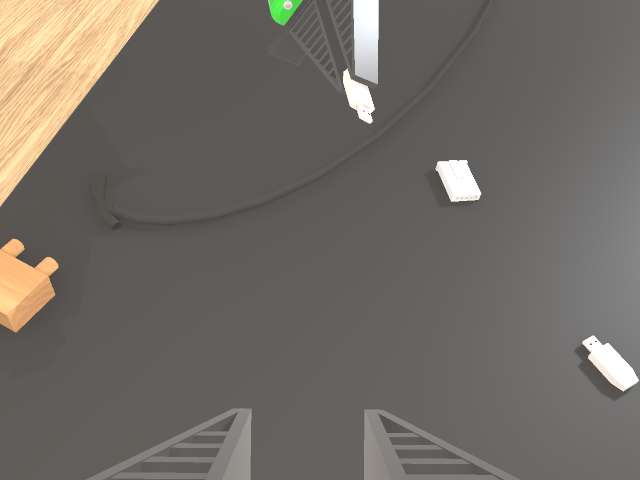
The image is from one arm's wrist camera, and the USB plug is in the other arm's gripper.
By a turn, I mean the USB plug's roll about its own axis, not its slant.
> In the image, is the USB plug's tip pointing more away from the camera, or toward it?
Toward
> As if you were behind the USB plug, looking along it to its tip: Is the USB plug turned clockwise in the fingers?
No
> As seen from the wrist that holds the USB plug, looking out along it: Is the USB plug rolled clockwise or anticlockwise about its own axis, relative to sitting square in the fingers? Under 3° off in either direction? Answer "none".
Anticlockwise
